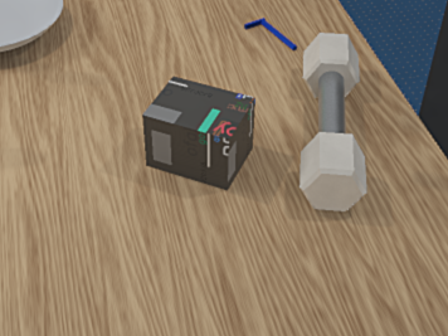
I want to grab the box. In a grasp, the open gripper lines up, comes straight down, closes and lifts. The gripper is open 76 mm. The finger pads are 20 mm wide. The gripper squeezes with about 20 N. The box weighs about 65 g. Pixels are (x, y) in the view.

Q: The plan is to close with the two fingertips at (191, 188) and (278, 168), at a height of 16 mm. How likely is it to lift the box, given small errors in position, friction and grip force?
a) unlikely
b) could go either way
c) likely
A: a
